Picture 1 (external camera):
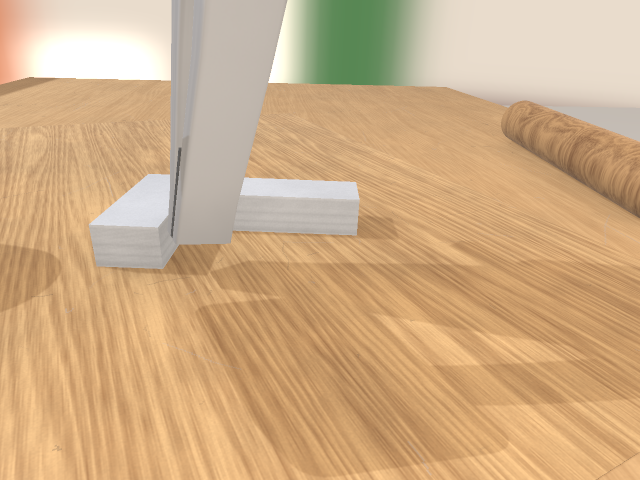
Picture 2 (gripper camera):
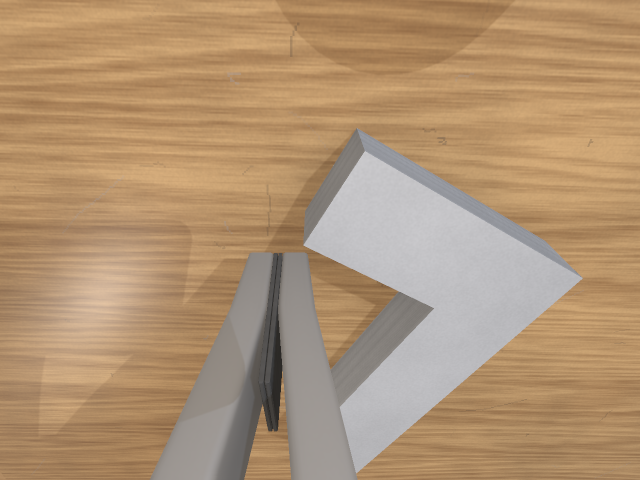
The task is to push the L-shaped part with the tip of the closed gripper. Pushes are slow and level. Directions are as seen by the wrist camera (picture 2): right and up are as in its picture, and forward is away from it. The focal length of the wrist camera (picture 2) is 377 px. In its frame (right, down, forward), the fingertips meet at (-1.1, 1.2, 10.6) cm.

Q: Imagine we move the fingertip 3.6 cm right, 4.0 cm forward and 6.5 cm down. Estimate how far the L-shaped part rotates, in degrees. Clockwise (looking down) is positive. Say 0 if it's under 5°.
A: -27

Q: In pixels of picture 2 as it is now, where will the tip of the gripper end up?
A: (383, 437)

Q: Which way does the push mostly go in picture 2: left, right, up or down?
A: down

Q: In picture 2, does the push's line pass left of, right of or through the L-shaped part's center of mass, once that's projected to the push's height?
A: Left of it

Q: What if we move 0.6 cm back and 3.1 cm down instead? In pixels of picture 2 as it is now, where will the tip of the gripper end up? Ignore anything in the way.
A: (278, 399)

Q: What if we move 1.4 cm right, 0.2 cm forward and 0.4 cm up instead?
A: (330, 267)

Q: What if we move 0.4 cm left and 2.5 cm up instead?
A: (265, 194)

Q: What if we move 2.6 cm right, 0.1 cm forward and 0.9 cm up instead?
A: (372, 249)

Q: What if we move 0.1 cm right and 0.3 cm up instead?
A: (283, 269)
